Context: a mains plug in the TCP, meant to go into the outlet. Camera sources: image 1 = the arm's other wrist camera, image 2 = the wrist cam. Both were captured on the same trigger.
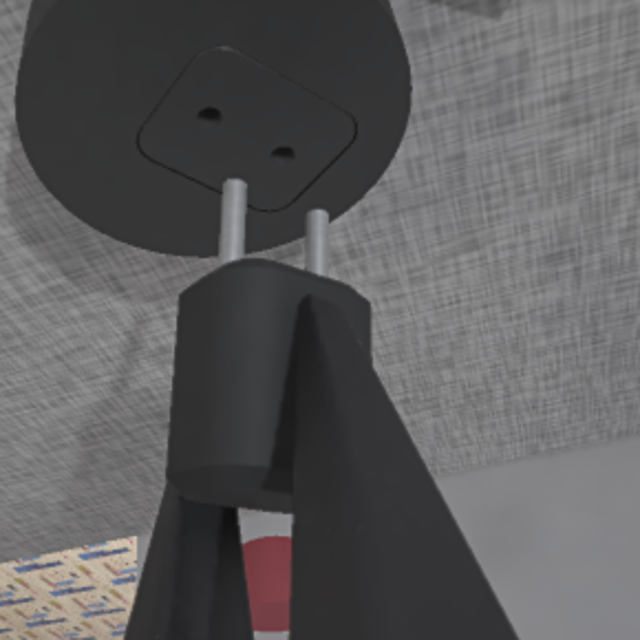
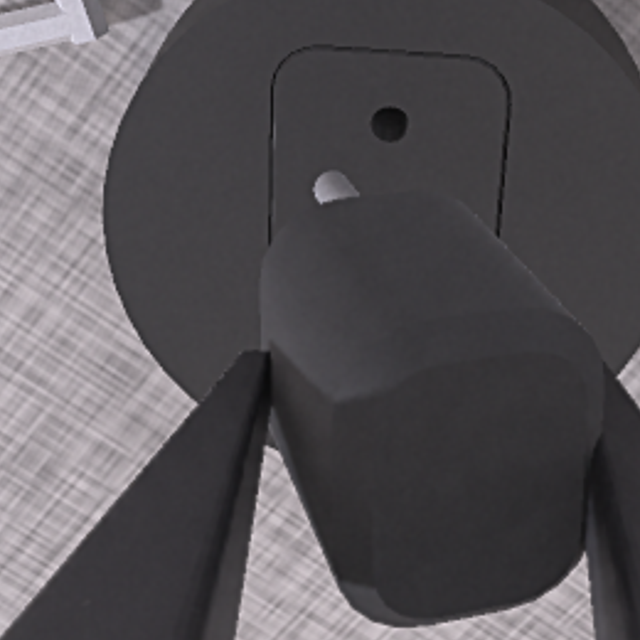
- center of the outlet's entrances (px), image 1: (247, 137)
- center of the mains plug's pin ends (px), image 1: (277, 198)
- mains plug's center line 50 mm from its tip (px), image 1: (269, 466)
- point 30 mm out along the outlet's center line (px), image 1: (258, 241)
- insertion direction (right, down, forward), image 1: [-0.04, -0.77, 0.64]
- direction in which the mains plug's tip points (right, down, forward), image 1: [0.06, -0.93, 0.37]
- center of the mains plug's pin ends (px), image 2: (331, 258)
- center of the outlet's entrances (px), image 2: (386, 187)
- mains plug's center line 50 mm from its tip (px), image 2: (460, 456)
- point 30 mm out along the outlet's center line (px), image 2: (375, 292)
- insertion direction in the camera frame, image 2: [-0.02, -0.43, 0.90]
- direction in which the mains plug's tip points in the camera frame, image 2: [-0.34, -0.33, 0.88]
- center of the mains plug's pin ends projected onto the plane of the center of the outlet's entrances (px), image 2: (345, 180)
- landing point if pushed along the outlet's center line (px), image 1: (266, 119)
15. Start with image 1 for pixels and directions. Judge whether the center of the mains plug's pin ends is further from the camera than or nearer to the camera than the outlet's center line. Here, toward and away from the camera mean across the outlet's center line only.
nearer
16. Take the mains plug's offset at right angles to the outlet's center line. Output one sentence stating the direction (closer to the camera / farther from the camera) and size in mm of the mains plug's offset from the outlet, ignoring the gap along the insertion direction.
The mains plug is 3.8 mm closer to the camera.
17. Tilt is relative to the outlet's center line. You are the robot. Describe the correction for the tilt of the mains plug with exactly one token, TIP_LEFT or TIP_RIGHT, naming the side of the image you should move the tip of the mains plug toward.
TIP_LEFT
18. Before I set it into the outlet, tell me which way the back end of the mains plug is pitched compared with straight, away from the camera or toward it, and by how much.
Away from the camera by 18°
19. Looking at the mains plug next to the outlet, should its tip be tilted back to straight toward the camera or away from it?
Its tip should be tilted back away from the camera.
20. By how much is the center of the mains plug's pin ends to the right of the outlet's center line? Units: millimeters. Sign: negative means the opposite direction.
4.4
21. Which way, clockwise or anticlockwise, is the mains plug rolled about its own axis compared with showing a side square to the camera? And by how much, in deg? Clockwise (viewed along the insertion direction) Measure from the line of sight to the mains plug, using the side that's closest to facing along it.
clockwise, 35°
